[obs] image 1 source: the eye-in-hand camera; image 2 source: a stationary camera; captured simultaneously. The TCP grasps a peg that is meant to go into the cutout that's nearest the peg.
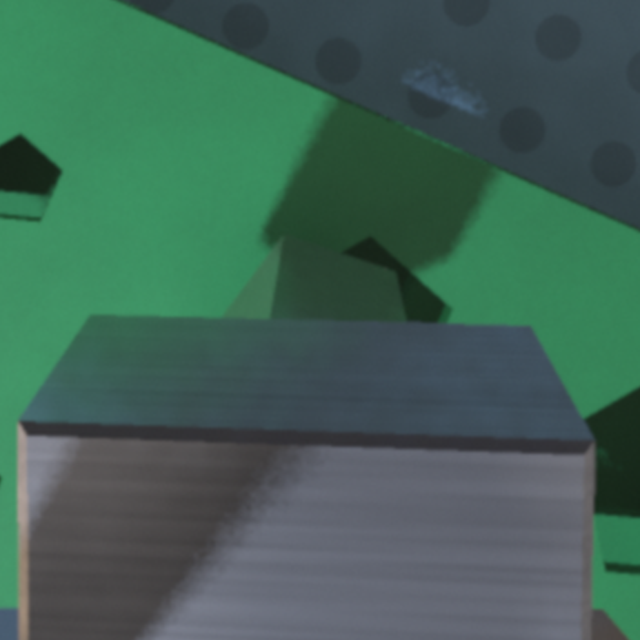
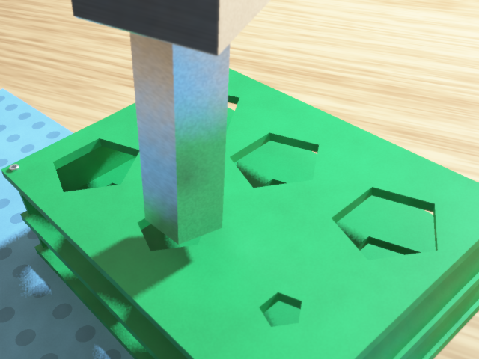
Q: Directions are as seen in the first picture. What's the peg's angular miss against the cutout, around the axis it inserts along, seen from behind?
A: 24.0 degrees counterclockwise
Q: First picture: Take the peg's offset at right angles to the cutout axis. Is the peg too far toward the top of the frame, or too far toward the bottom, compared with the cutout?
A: Too far toward the top
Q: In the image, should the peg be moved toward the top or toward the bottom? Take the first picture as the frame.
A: Bottom
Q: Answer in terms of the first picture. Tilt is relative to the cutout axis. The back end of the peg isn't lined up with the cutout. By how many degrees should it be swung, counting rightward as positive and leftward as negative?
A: +8.5°
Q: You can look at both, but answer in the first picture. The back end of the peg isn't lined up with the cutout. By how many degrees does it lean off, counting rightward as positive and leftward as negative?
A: -8.5°
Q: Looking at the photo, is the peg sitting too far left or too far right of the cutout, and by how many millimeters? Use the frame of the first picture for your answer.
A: Too far left, 10 mm
